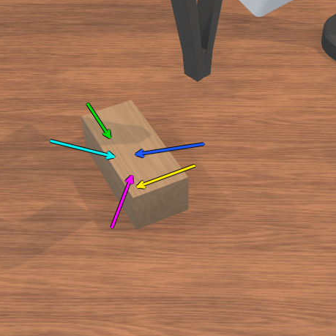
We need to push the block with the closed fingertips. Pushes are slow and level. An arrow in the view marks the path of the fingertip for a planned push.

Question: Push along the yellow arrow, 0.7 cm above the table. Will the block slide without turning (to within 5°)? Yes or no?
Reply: No
